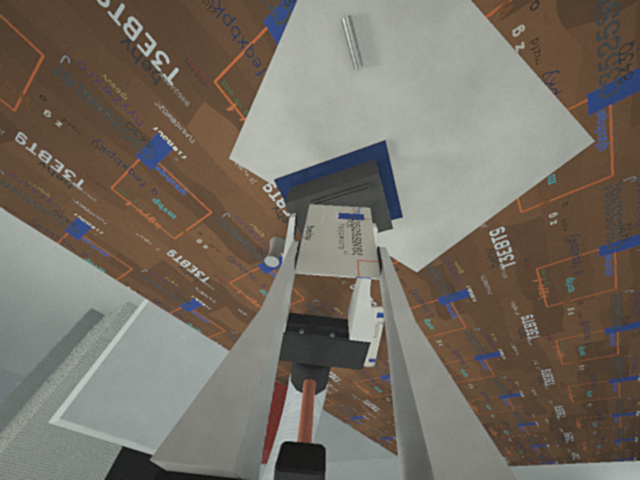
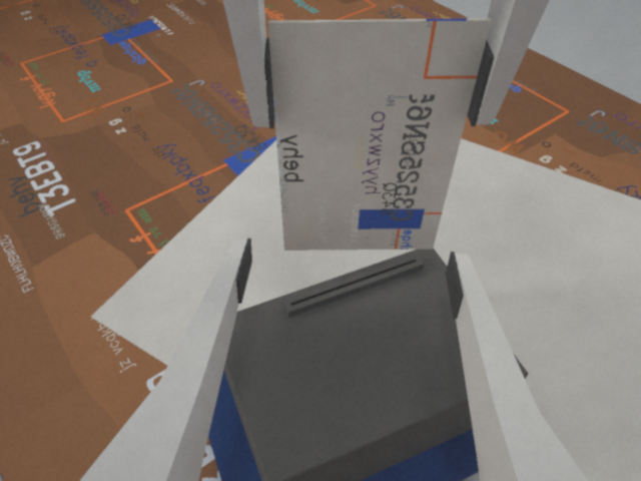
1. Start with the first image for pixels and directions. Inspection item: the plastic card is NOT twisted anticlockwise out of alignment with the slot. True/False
True
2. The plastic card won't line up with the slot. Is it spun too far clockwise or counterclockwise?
It's spun 22.6° too far clockwise.
